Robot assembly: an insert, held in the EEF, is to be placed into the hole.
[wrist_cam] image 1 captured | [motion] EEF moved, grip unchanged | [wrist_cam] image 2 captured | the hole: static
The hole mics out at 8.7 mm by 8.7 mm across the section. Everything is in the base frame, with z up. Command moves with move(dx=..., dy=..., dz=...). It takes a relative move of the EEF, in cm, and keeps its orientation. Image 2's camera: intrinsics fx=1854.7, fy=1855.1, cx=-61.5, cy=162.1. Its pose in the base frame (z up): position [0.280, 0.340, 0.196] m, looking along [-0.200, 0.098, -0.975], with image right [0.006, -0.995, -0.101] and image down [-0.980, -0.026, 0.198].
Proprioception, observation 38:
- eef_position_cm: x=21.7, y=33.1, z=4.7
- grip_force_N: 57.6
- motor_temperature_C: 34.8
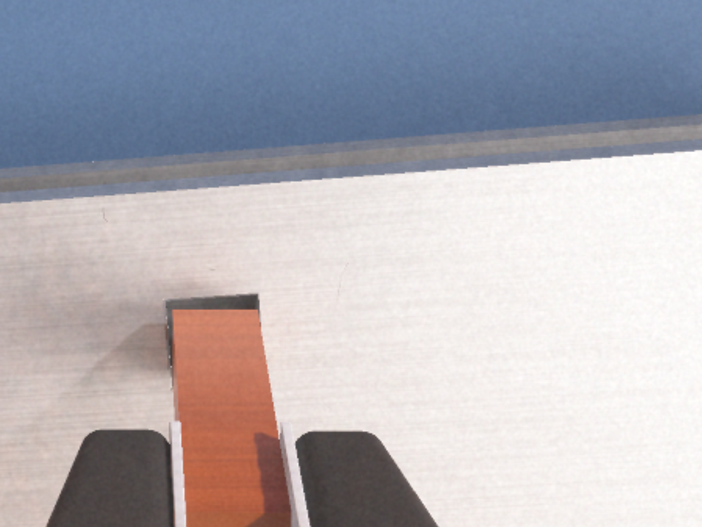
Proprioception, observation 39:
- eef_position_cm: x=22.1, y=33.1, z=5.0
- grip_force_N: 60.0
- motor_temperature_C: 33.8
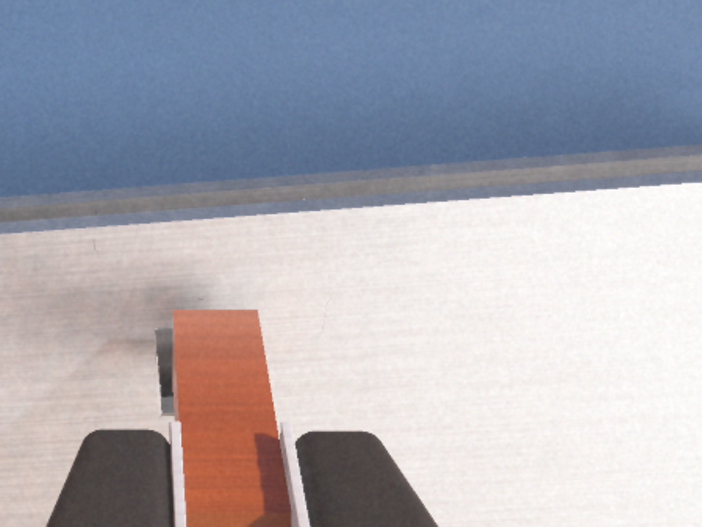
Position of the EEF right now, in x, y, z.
x=22.1, y=33.1, z=5.0
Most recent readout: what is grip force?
60.0 N
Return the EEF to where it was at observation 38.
move(dx=-0.4, dy=0.0, dz=-0.3)
